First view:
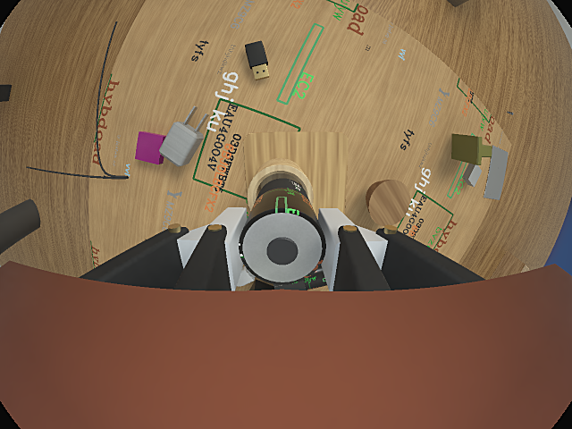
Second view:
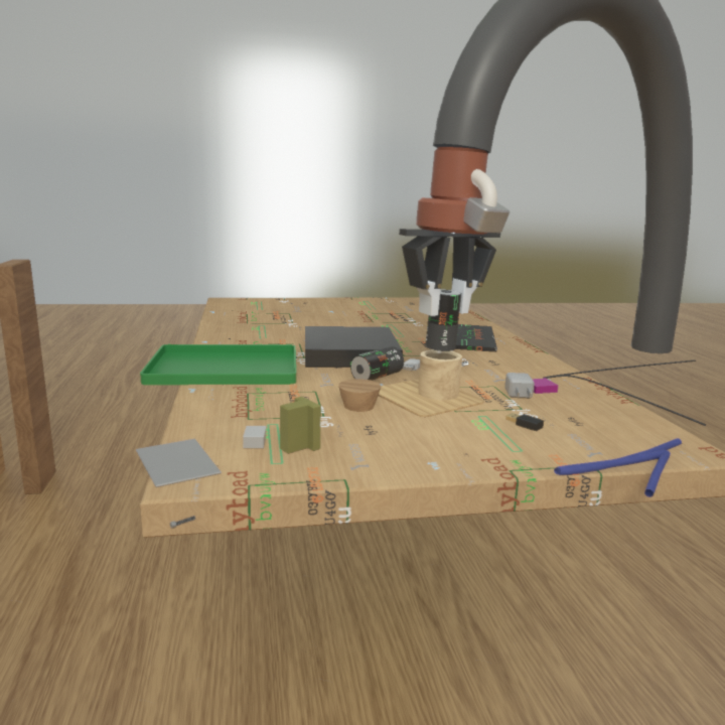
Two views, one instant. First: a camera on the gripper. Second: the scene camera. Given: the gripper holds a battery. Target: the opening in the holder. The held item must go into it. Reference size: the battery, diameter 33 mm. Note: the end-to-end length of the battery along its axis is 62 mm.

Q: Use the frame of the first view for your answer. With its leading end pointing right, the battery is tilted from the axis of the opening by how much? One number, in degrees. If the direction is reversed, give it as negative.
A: +1

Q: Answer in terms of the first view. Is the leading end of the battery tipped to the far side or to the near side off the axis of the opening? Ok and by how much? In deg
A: Far side, 1°

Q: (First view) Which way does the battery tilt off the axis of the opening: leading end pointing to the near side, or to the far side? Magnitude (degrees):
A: Far side, 1°

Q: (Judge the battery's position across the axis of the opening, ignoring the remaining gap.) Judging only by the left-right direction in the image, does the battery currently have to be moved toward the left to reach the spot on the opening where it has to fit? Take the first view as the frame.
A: Yes

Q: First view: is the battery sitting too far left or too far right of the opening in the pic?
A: too far right
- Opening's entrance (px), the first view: [280, 198]
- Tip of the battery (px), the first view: [282, 203]
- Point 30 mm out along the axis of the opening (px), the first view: [281, 213]
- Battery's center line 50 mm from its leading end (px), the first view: [282, 237]
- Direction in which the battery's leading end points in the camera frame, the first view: [-0.01, -0.33, 0.94]
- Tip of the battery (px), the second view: [440, 347]
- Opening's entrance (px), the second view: [441, 355]
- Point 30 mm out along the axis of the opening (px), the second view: [443, 328]
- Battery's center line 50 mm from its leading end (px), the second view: [445, 302]
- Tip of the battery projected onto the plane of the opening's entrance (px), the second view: [439, 354]
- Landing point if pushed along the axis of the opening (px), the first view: [282, 199]
